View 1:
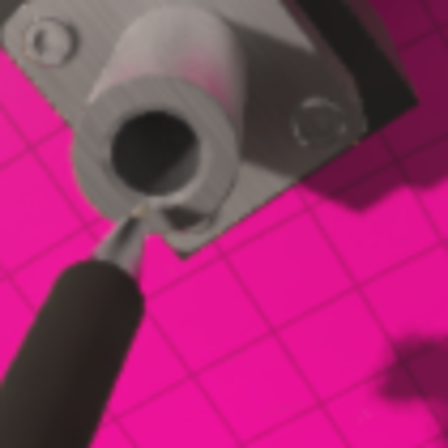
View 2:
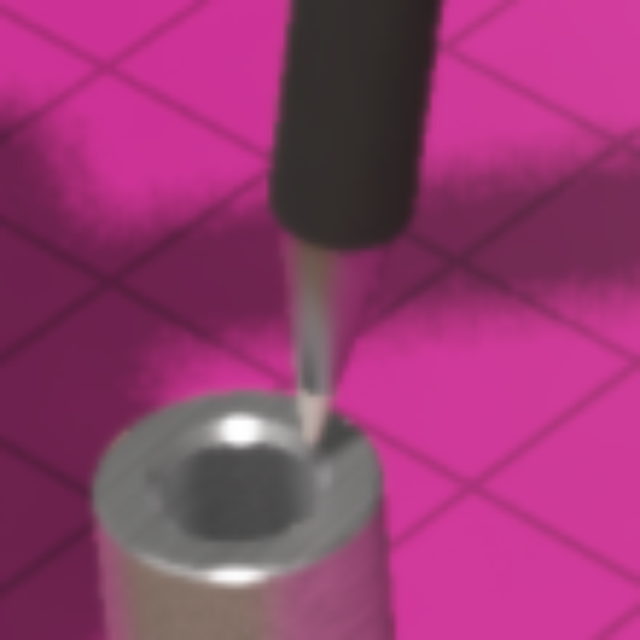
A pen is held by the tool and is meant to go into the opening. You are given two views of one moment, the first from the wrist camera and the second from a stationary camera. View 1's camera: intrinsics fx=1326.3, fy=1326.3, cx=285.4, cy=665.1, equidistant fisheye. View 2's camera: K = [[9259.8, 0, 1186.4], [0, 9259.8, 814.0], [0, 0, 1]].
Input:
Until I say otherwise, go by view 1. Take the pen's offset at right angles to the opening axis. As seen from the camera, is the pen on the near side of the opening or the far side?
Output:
far
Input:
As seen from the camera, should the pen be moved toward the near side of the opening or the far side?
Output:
near
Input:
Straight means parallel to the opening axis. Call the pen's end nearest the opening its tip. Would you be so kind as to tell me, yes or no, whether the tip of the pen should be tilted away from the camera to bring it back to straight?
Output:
Yes
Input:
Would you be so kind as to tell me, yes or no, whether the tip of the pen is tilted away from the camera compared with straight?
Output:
No
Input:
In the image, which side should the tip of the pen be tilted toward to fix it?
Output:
Left
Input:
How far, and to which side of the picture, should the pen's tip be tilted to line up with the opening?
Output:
5.6° to the left
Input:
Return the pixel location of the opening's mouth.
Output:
[155, 156]
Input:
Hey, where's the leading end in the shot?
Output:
[144, 205]
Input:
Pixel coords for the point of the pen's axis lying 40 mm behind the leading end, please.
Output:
[40, 423]
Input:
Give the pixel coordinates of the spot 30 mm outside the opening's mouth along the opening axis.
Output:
[128, 258]
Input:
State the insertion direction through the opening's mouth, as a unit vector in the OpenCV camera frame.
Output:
[-0.01, -0.62, 0.78]
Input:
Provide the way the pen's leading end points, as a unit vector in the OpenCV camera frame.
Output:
[0.12, -0.70, 0.70]
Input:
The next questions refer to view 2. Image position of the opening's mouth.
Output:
[238, 480]
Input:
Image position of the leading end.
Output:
[311, 439]
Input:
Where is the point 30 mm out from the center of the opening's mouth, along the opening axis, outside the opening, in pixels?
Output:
[204, 92]
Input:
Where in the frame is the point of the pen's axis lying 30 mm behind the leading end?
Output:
[356, 83]
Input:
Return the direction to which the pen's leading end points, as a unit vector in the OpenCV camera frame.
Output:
[-0.16, 0.66, 0.73]
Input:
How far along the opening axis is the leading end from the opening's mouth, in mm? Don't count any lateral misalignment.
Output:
2.8 mm
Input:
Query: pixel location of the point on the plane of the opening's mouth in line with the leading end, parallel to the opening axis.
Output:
[313, 474]
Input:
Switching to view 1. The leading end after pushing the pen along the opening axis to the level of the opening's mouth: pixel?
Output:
[147, 197]
